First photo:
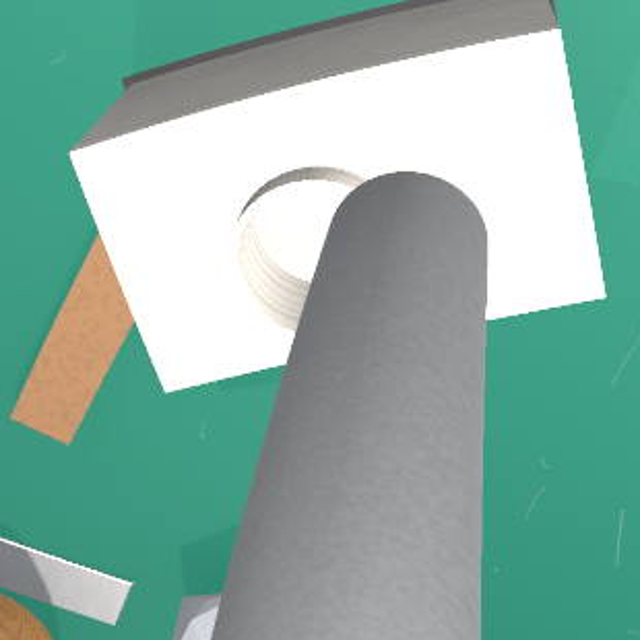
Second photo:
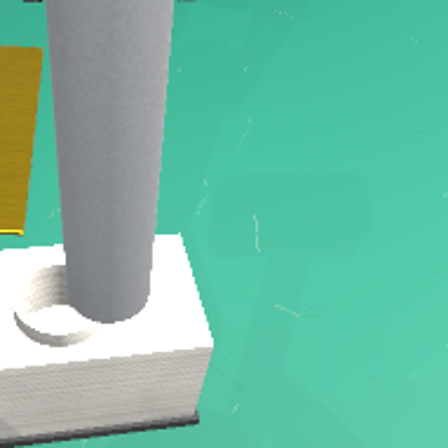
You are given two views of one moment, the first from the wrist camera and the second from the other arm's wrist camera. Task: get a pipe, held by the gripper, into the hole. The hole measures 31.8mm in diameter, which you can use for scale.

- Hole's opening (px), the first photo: (315, 263)
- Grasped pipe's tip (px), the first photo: (407, 245)
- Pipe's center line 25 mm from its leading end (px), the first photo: (396, 308)
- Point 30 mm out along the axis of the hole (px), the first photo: (297, 338)
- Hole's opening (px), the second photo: (59, 296)
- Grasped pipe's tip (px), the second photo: (108, 290)
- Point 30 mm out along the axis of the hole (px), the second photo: (58, 236)
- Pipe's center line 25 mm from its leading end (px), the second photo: (108, 241)
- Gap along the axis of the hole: 0.10 cm
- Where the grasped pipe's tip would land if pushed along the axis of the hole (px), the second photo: (108, 292)
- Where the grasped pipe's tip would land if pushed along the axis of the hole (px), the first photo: (407, 243)
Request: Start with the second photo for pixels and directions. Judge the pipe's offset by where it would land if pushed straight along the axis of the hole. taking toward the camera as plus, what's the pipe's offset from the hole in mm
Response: -3.0 mm
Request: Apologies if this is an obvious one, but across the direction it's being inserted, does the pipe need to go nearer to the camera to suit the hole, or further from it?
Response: nearer
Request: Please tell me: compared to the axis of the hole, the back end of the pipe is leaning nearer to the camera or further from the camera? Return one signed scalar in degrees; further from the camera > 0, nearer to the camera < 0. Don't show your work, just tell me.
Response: -2
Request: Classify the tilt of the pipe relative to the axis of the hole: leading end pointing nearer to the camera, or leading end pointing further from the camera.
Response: Further
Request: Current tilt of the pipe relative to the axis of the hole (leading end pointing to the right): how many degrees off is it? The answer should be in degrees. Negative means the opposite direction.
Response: 3
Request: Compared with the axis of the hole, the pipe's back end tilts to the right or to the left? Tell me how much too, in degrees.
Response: 3° left
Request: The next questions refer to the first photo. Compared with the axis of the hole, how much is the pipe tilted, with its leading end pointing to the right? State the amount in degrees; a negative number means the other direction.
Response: 2
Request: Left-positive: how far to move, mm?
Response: 16.9 mm
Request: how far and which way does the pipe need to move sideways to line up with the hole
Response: 16.9 mm left
